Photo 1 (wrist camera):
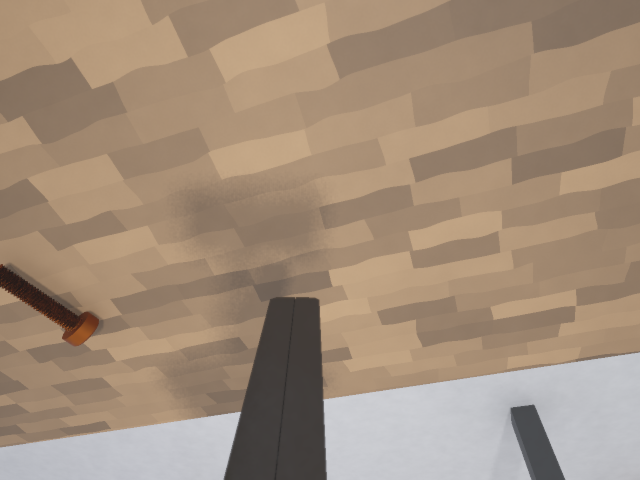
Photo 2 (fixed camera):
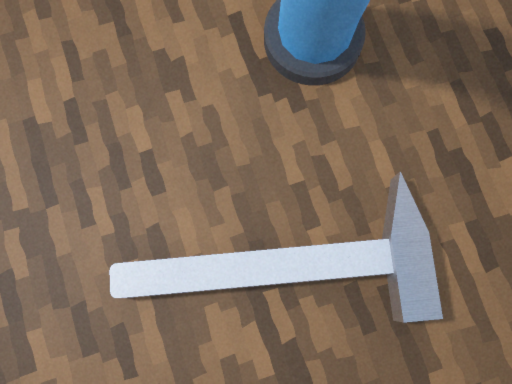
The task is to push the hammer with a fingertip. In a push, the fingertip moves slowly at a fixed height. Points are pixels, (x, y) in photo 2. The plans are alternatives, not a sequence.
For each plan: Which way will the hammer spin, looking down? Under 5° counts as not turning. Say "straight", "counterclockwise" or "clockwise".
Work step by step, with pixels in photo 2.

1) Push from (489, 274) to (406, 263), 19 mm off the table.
Center of mass: (390, 260)
Looking along the push, its line passes 1 mm left of the center of mass.
That leaves almost no lever to turn it.
Answer: straight

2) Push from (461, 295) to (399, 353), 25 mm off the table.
Center of mass: (390, 260)
Looking along the push, its line passes 54 mm left of the center of mass.
Pushing on the left turns it clockwise.
Answer: clockwise

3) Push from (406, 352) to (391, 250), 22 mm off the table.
Center of mass: (390, 260)
The line of the push goes through the center of mass.
That leaves almost no lever to turn it.
Answer: straight
